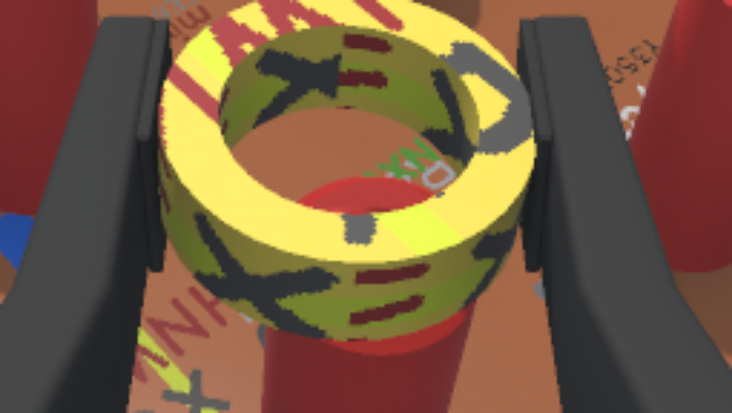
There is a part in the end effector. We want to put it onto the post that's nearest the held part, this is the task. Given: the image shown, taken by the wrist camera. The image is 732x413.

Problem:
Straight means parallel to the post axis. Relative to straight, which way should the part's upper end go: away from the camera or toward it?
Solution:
Its upper end should go toward the camera.
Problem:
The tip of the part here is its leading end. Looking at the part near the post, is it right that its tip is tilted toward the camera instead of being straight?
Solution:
Yes
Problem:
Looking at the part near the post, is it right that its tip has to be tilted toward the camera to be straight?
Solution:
No
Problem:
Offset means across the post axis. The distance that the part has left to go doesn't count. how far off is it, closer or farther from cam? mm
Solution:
closer, 2.2 mm
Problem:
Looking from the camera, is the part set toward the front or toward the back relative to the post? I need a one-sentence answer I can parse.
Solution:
It is set toward the front.
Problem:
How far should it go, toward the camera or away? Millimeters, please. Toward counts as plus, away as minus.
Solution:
-2.2 mm
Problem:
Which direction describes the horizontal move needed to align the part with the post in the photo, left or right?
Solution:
Right
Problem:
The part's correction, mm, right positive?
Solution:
3.6 mm
